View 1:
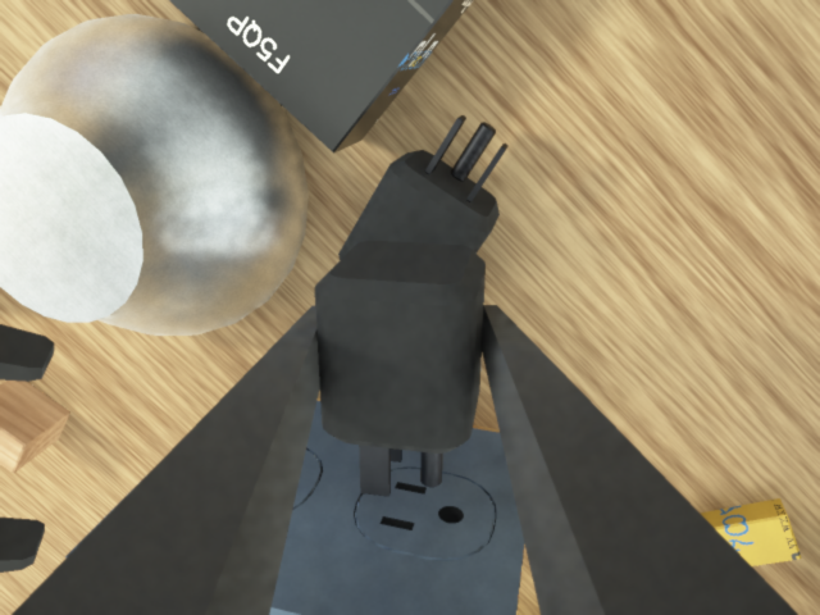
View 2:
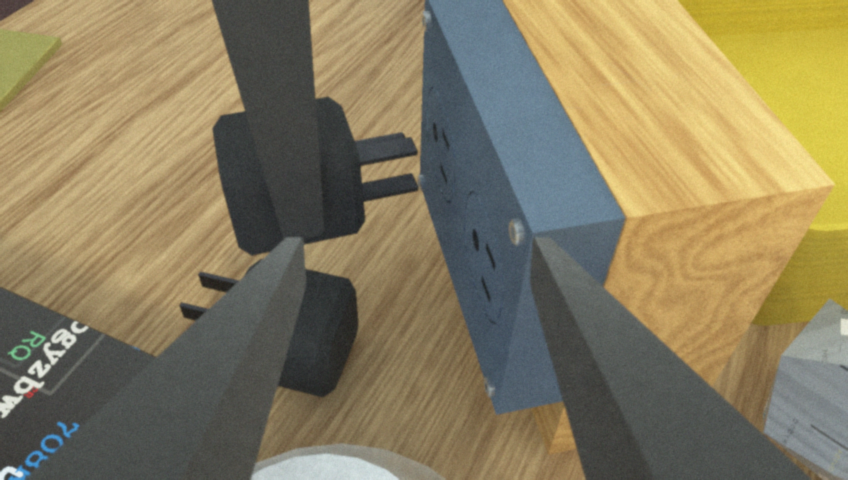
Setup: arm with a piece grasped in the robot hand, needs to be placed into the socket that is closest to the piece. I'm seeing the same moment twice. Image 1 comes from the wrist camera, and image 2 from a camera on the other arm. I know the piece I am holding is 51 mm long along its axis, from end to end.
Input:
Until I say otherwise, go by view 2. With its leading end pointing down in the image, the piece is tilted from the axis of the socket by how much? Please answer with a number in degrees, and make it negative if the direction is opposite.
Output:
-3
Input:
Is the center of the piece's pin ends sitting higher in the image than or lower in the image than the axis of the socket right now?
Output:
Lower
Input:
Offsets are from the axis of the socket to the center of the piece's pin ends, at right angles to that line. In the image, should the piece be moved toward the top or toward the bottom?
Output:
Top
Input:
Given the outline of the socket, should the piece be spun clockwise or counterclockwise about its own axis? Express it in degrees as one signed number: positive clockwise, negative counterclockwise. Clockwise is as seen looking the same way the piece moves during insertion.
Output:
3
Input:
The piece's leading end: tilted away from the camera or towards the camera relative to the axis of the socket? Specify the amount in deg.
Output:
1° away
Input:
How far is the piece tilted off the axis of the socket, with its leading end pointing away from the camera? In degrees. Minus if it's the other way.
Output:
1
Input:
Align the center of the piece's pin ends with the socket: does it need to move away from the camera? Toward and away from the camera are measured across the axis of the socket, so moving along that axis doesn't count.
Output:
Yes
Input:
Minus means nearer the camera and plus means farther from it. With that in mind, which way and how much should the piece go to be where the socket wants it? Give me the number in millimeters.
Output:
+5.5 mm
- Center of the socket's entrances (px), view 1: (425, 509)
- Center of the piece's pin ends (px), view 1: (405, 479)
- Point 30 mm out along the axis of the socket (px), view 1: (434, 396)
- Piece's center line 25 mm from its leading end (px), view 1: (404, 378)
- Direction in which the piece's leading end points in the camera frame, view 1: [0.00, 0.93, 0.36]
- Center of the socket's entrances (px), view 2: (440, 145)
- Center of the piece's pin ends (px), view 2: (410, 152)
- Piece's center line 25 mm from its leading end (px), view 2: (321, 169)
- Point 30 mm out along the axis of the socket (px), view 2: (335, 159)
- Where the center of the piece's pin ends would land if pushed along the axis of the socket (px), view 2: (444, 147)
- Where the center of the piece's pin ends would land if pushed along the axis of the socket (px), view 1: (403, 514)
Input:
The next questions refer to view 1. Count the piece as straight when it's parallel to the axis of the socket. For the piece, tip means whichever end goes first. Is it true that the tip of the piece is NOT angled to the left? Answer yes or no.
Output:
yes
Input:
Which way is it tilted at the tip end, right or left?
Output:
right
